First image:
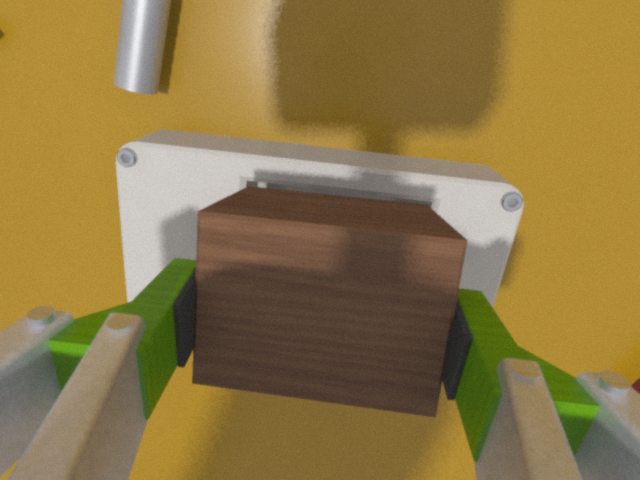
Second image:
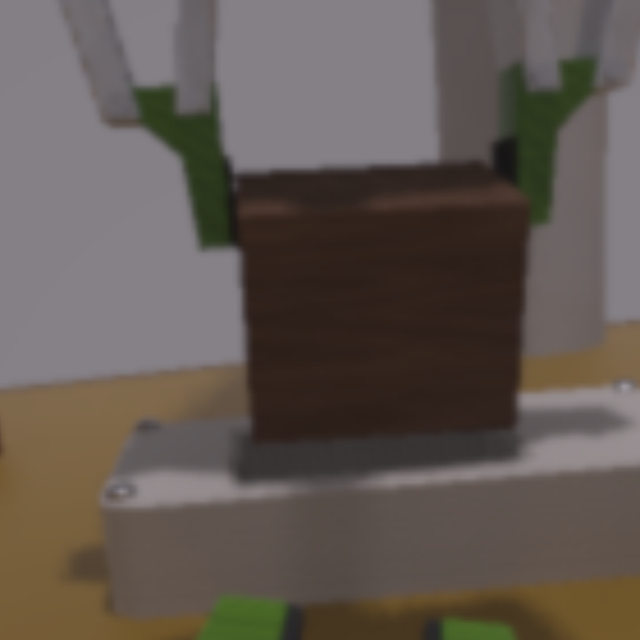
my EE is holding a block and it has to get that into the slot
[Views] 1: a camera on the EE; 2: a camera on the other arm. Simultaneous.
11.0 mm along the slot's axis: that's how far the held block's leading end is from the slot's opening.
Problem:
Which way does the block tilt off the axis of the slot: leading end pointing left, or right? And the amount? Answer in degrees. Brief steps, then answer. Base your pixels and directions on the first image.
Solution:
Leading end at (329, 257)
50 mm back along its center line: (319, 317)
If it were straight, that would be at (322, 351)
The difference has a component of 4.9 px left
At about 4.36 px/mm, that's 4.9 / 4.36 = 1.1 mm
Its tail end leans asin(1.1 / 50) = 1° that way, so its leading end points right
Final answer: Right, 1°
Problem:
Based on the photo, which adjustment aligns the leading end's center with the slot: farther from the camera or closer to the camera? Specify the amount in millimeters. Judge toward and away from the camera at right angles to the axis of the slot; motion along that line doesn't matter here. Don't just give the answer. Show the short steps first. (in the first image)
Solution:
The first image: leading end at (329, 257), slot at (330, 256)
The second image: leading end at (373, 401), slot at (371, 440)
Let g be the gap along the axis, d the offset away from the first image's camera, and s the offset to the right in the first image
s ≈ -0.2 mm
In the first image it looks 0.1 mm out along the axis: 0.44 g + 0.9 d = 0.1
In the second image it looks 9.3 mm out along the axis: 0.97 g + 0.25 d - 0.03 s = 9.3
Solving: g = 10.9 mm, d = -5.2 mm
Final answer: Farther, 5.2 mm
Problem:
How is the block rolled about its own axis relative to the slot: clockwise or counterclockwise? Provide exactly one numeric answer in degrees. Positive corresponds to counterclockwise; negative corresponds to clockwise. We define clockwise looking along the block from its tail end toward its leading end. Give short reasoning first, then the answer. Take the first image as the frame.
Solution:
Across its leading end, its midline runs from (247, 247) to (414, 266)
Matched to the slot, that would run from (247, 246) to (414, 268)
So it's rolled about 1° counterclockwise
Final answer: 1
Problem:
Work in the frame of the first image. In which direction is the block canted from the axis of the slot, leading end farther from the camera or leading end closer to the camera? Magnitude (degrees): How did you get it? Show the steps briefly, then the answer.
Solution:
Leading end at (329, 257)
50 mm back along its center line: (319, 317)
If it were straight, that would be at (322, 351)
The difference has a component of 31.6 px closer to the camera
At about 3.6 px/mm, that's 31.6 / 3.6 = 8.8 mm
Its tail end leans asin(8.8 / 50) = 10° that way, so its leading end points farther from the camera
Final answer: Farther, 10°
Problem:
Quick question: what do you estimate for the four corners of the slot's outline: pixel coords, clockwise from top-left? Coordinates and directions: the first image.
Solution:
(245, 182), (433, 203), (406, 324), (240, 303)
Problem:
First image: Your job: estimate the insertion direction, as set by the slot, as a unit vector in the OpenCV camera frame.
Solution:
[0.08, -0.38, 0.92]
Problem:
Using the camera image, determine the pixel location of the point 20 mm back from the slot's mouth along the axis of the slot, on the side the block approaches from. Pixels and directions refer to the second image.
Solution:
(366, 360)
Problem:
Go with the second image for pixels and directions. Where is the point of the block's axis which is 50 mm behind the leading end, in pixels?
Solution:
(371, 185)
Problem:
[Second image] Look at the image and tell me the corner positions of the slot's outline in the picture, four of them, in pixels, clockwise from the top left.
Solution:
(239, 428), (483, 408), (528, 456), (236, 480)
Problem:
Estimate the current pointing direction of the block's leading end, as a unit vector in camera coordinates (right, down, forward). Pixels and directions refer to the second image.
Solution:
[0.03, 0.89, 0.46]
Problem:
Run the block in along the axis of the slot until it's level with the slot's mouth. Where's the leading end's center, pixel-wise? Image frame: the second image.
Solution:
(375, 446)
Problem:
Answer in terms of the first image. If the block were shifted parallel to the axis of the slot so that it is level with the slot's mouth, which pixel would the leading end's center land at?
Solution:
(330, 243)
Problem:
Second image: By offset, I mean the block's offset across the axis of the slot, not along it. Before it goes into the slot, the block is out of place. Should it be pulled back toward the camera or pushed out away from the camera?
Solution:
Pushed out
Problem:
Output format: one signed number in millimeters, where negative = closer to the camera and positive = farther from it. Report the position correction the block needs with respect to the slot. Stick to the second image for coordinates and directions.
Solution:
5.2
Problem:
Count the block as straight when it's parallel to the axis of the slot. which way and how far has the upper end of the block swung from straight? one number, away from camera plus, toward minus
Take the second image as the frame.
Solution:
-10°
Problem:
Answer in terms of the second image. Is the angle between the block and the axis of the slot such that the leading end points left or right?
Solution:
Left
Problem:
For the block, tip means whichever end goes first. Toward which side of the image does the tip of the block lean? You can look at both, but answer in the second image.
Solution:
Left
